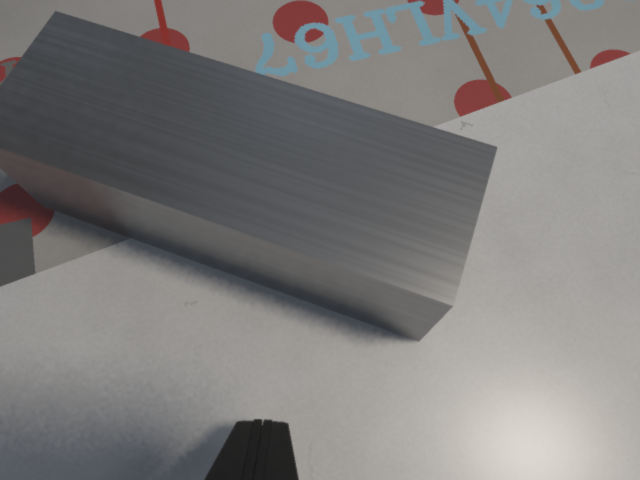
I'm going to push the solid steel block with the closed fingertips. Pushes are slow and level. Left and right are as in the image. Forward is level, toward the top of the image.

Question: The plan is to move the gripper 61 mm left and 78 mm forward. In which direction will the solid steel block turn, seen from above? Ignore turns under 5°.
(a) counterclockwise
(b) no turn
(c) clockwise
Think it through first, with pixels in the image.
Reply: The push goes from [263, 432] to [32, 97].
In the image, it goes mostly up.
The center of mass is at [241, 180]. Projected to the push's height, it's at [244, 191].
The push's line passes left of the center of mass.
Pushing up, left of the center of mass, turns it clockwise.
Answer: c

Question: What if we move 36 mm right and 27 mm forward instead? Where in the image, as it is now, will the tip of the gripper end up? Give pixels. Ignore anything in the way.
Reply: [436, 296]

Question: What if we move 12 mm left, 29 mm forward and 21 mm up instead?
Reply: [189, 253]

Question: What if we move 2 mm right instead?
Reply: [275, 432]
